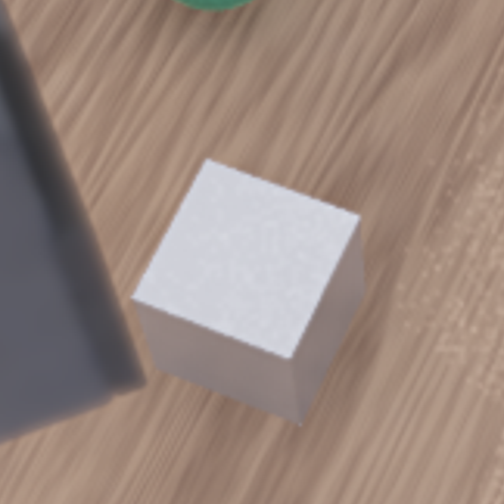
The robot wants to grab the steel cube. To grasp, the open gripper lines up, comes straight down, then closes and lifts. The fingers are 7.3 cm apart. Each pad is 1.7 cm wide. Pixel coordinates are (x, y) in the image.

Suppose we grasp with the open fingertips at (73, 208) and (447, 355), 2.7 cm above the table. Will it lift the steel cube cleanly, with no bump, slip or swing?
Yes.
